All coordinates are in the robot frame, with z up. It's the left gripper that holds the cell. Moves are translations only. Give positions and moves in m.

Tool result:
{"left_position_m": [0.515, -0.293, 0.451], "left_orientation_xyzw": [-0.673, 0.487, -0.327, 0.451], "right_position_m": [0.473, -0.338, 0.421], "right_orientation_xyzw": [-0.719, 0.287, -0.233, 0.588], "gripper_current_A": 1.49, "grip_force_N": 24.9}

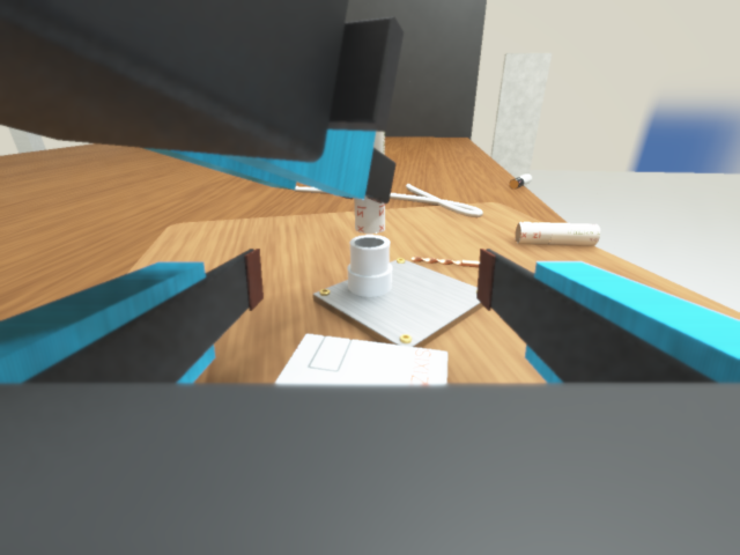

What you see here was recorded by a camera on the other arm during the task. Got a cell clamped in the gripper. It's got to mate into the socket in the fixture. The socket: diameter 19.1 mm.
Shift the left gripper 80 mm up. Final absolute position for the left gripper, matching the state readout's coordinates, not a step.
[0.515, -0.293, 0.531]
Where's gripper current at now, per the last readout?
1.49 A
